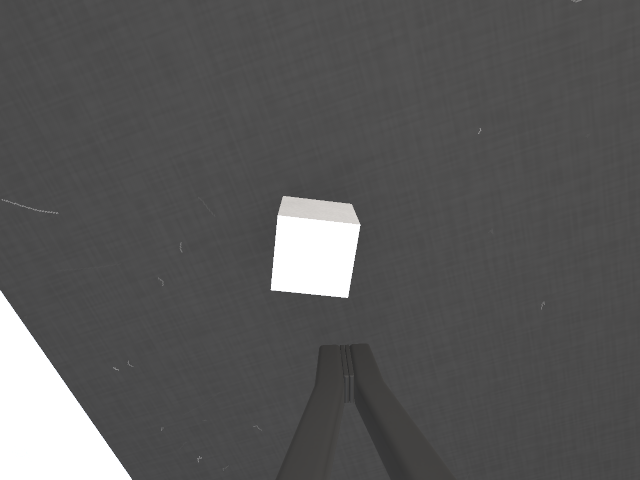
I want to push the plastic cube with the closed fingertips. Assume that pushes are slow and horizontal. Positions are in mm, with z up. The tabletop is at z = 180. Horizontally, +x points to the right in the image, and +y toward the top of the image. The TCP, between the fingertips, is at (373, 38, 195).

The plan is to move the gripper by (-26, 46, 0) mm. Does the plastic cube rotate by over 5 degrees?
Yes.

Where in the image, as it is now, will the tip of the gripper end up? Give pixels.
(269, 242)

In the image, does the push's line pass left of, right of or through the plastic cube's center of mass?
Left of it

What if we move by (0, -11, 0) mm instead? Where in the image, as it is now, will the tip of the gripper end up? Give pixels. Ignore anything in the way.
(343, 381)
